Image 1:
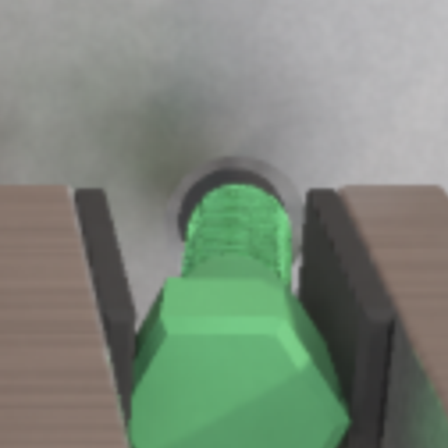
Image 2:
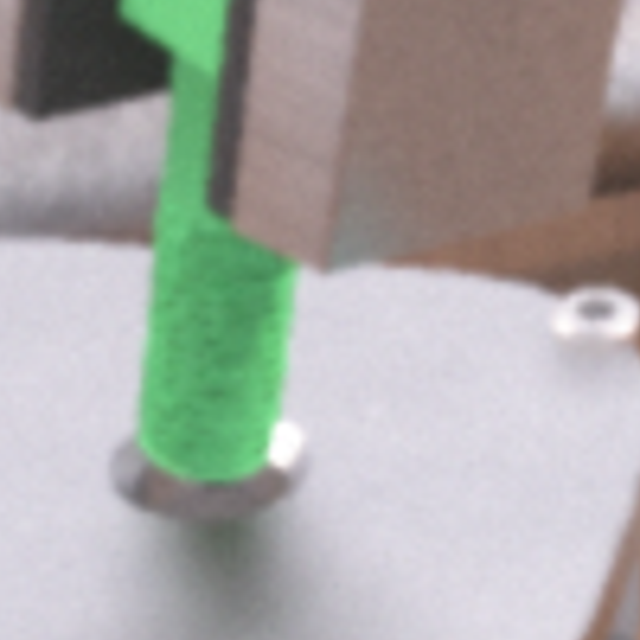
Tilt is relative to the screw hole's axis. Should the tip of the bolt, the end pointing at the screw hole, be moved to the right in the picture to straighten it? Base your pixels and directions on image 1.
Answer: No
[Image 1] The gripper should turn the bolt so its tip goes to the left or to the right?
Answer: So the tip goes to the left.
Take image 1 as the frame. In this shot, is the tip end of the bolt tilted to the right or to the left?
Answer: It's tilted to the right.
